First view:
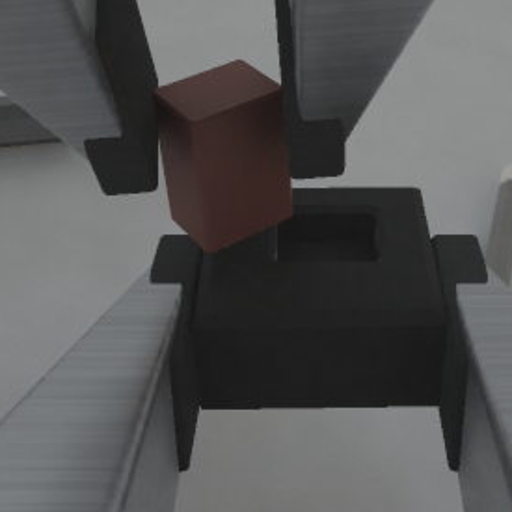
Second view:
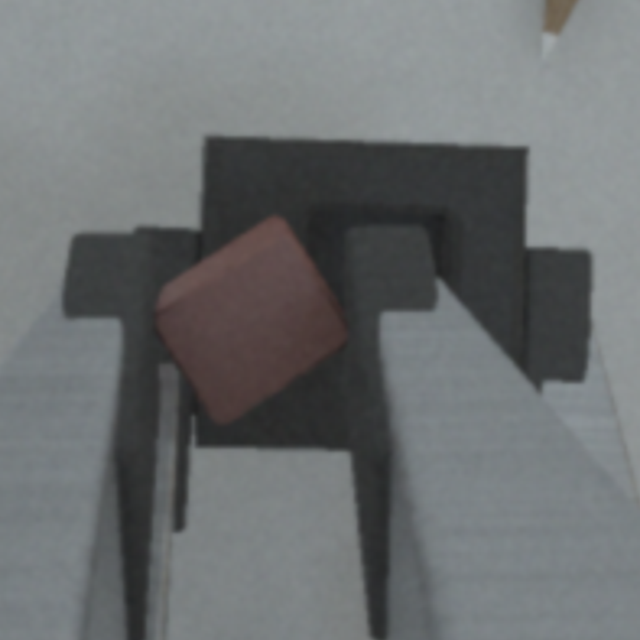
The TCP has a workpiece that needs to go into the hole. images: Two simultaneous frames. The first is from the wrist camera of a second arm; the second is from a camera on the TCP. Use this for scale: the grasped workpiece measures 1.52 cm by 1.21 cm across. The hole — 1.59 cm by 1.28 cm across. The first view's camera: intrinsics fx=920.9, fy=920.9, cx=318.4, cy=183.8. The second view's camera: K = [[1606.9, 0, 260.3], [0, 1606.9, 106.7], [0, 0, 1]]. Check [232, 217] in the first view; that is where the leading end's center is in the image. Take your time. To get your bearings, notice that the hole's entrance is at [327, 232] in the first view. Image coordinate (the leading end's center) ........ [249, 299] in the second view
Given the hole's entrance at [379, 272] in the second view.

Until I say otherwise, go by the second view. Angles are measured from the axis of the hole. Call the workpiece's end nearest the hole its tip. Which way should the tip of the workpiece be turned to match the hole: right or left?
Left

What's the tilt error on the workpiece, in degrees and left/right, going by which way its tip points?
2° right

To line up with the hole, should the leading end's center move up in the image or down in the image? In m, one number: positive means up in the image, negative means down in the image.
0.002

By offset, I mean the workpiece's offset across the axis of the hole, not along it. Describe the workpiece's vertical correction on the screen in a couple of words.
Move it up

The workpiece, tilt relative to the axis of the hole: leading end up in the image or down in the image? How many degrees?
up, 1 degree

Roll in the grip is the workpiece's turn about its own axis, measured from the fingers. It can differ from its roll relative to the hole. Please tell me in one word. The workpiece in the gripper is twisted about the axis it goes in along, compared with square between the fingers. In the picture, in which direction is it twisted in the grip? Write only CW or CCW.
CCW

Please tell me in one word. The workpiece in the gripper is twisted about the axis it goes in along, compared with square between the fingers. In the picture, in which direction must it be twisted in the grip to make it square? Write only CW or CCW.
CW

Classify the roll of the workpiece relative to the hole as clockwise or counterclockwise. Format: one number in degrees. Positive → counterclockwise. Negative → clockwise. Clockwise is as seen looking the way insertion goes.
35

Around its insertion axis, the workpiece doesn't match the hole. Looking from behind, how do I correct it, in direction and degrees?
Clockwise by 35°

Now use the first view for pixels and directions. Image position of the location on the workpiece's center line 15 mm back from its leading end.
[222, 132]

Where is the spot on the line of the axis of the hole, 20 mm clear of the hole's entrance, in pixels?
[328, 120]

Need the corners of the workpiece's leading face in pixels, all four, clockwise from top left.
[172, 217], [252, 183], [292, 216], [210, 254]

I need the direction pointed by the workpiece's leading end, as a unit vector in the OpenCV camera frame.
[0.04, 0.82, 0.57]

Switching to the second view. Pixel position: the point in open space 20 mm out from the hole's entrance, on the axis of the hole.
[407, 290]

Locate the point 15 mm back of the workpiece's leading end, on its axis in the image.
[251, 319]

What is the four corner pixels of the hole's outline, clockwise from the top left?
[308, 211], [454, 215], [450, 333], [304, 329]

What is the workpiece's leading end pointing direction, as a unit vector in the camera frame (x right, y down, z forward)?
[-0.02, 0.00, 1.00]

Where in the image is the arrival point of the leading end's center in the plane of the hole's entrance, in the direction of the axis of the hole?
[246, 294]

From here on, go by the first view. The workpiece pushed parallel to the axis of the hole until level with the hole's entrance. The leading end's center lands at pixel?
[234, 244]

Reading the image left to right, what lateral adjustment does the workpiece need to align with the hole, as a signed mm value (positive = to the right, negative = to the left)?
+14 mm

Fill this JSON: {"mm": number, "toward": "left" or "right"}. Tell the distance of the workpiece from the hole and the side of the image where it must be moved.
{"mm": 14, "toward": "right"}
